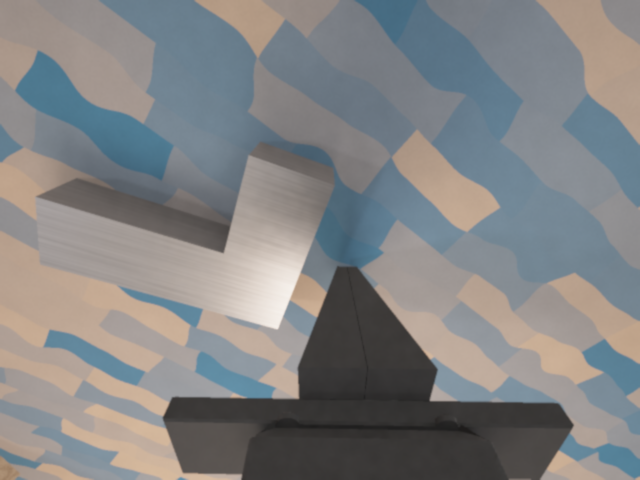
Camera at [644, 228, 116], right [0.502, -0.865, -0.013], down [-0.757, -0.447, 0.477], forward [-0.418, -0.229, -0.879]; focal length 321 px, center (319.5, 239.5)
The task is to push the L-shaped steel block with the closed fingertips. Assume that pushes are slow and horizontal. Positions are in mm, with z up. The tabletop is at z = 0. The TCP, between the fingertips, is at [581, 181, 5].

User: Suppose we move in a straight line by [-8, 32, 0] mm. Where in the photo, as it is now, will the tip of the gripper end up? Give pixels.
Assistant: [269, 258]

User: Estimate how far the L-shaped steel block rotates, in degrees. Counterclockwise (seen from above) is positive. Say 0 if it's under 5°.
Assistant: 0

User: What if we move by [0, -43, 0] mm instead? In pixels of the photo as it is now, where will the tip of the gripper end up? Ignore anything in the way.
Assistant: [427, 318]
